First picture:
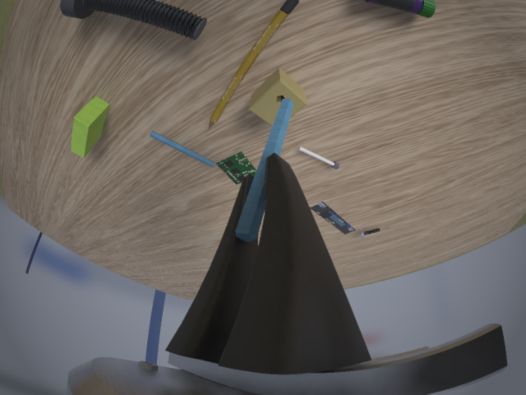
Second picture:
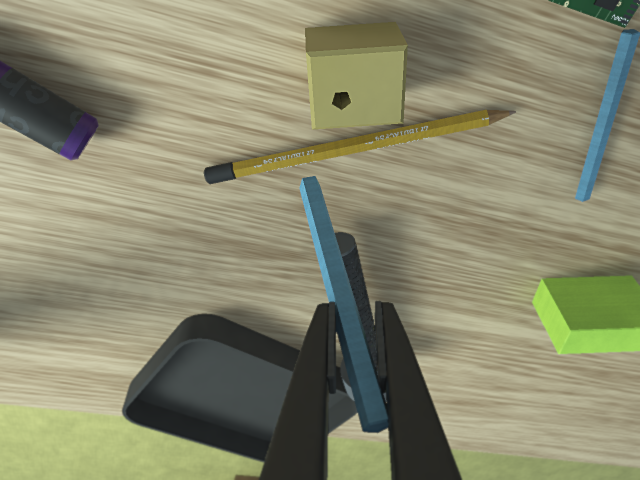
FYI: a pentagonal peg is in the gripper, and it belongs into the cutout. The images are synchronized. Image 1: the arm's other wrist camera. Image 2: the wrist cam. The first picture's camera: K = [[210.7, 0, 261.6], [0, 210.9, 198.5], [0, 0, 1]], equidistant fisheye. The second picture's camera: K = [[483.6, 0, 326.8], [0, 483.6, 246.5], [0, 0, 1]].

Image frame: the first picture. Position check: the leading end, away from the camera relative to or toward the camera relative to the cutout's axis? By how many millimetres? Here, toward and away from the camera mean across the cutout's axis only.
toward, 17.1 mm
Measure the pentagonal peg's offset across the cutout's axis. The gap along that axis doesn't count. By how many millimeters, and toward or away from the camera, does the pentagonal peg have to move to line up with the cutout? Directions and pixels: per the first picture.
17.1 mm away from the camera.
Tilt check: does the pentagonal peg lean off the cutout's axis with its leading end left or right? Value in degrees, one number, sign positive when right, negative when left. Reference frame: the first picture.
+12.0
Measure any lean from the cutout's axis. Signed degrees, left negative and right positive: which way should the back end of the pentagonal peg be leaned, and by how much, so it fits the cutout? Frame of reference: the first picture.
+12.0°
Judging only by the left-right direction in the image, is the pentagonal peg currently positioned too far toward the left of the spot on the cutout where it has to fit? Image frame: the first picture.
No
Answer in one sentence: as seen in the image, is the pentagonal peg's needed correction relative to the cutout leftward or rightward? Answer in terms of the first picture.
Its needed correction is leftward.
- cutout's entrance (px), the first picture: [280, 99]
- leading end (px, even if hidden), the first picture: [287, 102]
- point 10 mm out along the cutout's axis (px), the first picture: [281, 105]
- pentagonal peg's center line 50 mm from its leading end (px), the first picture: [269, 160]
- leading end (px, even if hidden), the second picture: [309, 182]
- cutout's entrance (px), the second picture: [341, 100]
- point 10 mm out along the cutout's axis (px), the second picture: [343, 111]
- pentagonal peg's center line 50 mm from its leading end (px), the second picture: [342, 302]
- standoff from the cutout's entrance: 40.2 mm
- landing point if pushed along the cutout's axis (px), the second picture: [307, 127]
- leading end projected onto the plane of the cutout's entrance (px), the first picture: [283, 78]
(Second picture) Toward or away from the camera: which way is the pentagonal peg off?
Away from the camera
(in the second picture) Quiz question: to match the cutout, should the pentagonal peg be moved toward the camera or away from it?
Toward it
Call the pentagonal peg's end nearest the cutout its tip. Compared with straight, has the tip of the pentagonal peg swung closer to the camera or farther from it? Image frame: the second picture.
closer
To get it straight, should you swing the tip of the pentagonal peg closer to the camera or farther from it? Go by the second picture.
farther
